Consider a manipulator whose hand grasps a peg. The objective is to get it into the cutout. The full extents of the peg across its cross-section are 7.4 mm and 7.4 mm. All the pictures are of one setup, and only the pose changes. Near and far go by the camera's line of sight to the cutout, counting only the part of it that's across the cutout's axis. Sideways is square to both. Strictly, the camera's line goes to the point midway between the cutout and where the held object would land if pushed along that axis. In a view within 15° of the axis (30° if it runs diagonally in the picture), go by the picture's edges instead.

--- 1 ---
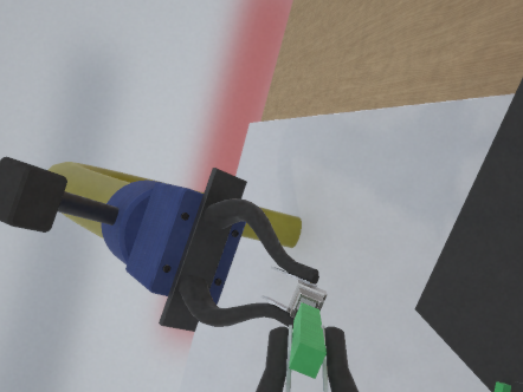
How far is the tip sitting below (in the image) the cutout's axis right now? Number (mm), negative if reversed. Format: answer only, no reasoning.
0.0

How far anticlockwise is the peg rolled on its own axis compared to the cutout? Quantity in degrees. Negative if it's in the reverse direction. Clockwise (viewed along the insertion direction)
0
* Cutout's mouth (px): (306, 309)
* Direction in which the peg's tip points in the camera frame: [0.01, -0.08, 1.00]

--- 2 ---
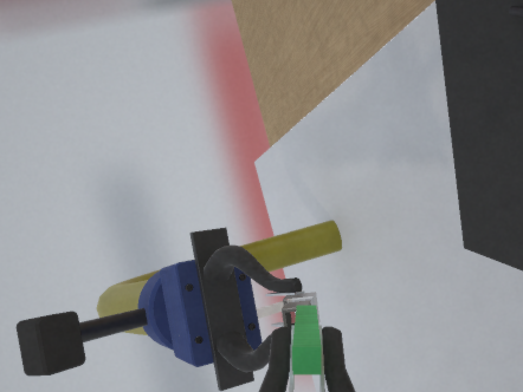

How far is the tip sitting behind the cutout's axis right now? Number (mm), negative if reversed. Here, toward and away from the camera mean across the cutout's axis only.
-6.2

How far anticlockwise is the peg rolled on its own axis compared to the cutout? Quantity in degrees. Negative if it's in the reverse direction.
-7
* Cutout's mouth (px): (295, 320)
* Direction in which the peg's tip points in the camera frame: [0.01, -0.08, 1.00]

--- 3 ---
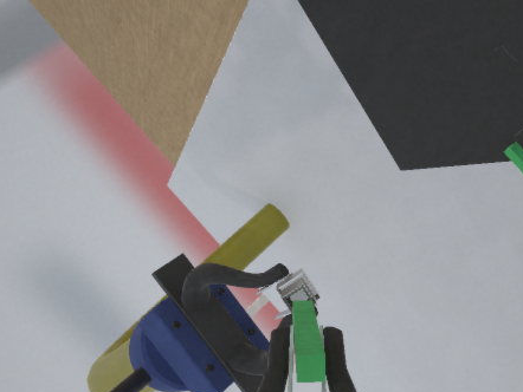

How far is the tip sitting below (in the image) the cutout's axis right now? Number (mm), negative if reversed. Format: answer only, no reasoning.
1.2

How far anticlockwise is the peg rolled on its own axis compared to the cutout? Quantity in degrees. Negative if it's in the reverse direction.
-33
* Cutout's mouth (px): (299, 301)
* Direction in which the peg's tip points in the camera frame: [-0.03, -0.15, 0.99]

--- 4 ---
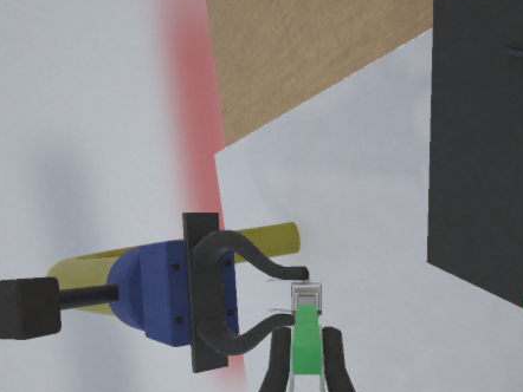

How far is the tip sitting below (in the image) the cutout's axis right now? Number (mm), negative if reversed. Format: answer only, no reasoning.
0.0

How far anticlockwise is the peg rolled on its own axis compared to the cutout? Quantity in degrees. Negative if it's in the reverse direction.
0
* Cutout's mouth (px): (306, 305)
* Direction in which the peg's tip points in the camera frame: [0.01, -0.08, 1.00]

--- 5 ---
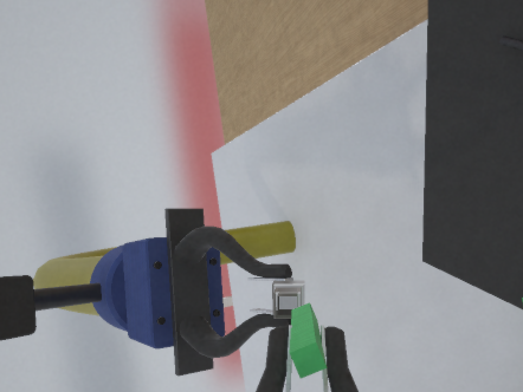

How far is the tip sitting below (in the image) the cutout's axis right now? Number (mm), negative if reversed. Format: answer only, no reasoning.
2.5

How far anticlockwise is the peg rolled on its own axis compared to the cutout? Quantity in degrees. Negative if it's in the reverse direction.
22
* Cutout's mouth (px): (287, 305)
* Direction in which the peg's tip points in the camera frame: [-0.01, -0.08, 1.00]

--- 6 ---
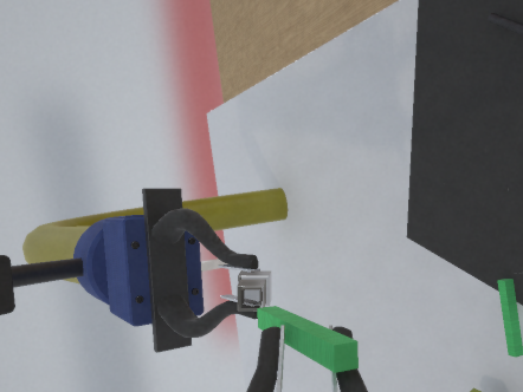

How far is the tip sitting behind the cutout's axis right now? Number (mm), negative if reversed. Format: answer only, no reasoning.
0.2

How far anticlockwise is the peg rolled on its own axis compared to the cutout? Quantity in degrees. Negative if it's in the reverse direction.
1
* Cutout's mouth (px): (250, 299)
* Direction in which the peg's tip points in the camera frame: [-0.44, -0.07, 0.90]

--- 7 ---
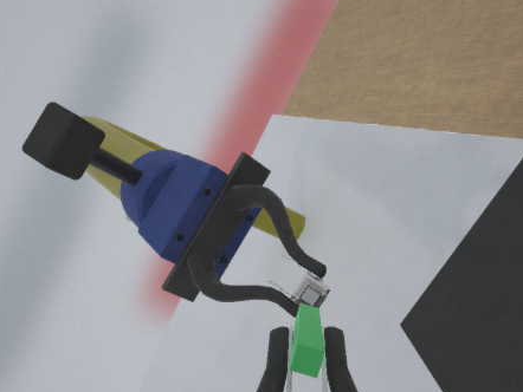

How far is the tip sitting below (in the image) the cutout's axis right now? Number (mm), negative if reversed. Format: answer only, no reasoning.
1.6

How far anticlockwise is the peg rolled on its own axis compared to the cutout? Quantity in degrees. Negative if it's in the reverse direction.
18
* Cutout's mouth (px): (310, 299)
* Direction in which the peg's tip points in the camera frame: [0.01, -0.08, 1.00]

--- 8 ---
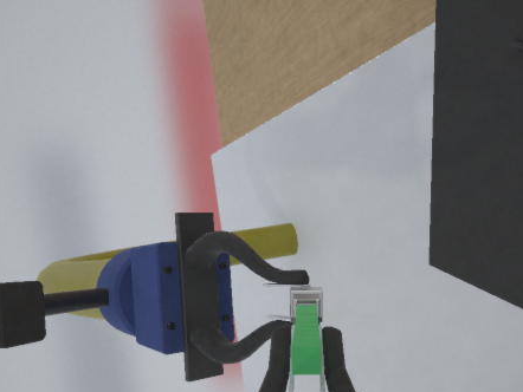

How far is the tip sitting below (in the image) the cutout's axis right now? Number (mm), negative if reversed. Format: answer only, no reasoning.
0.1

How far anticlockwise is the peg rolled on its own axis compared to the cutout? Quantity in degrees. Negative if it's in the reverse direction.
0
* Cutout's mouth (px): (306, 313)
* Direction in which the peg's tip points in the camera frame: [0.01, -0.08, 1.00]
